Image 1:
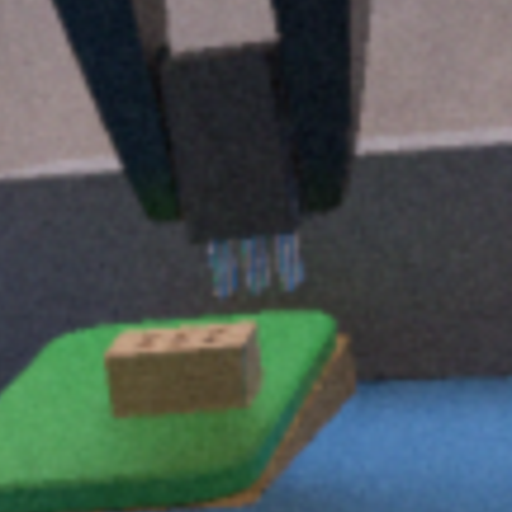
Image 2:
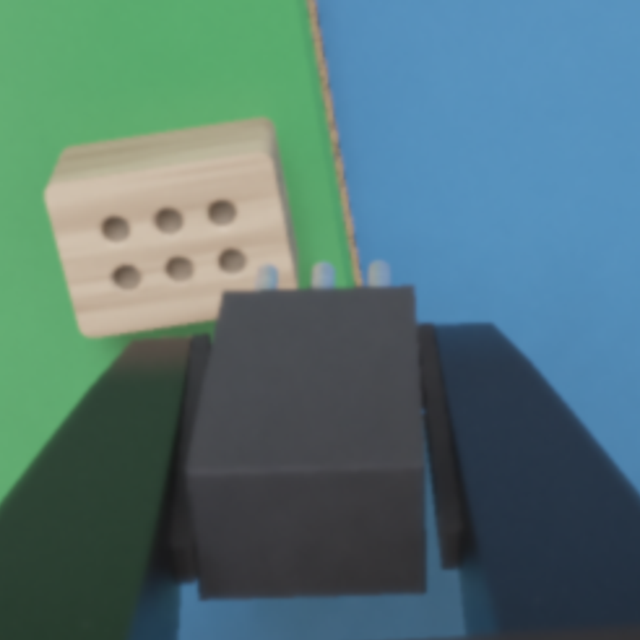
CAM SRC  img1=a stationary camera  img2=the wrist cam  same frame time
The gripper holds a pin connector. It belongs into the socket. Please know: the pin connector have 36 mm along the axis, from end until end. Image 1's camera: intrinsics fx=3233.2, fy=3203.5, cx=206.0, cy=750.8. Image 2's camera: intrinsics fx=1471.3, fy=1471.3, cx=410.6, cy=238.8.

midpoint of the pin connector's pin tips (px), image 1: (260, 288)
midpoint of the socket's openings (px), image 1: (181, 338)
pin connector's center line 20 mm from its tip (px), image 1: (239, 157)
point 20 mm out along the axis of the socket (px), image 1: (165, 209)
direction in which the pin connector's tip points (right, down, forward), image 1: [0.16, 0.93, 0.33]
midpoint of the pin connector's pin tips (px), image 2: (325, 296)
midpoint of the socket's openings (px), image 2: (174, 247)
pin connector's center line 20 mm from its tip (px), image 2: (317, 413)
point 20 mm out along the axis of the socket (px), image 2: (154, 347)
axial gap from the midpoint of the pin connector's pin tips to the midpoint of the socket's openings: 7.5 mm
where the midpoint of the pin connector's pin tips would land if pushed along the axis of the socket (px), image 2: (324, 262)
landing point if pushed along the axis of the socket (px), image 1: (265, 337)

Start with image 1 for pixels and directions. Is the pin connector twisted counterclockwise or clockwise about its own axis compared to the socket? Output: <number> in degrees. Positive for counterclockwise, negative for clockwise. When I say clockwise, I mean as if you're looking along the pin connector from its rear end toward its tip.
-7

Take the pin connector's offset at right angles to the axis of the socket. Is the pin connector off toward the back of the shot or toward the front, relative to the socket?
Toward the front

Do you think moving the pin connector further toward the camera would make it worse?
Yes

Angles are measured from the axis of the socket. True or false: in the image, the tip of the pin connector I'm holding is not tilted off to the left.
True
